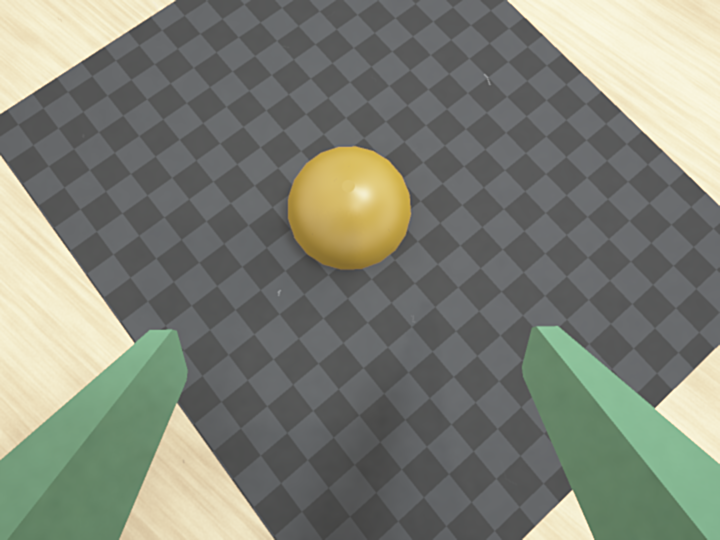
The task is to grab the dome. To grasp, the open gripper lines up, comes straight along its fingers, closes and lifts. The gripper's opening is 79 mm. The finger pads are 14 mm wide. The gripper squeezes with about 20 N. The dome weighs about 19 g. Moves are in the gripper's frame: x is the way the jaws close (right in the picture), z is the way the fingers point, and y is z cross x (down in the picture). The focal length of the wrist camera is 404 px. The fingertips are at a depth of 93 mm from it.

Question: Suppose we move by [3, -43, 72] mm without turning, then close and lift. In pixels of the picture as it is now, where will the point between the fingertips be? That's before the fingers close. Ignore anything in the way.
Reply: [361, 107]

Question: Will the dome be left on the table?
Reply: Yes

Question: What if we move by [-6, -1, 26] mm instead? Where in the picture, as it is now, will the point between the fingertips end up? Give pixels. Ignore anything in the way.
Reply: [334, 285]

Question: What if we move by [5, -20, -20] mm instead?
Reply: [384, 335]

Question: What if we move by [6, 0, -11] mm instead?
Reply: [385, 382]
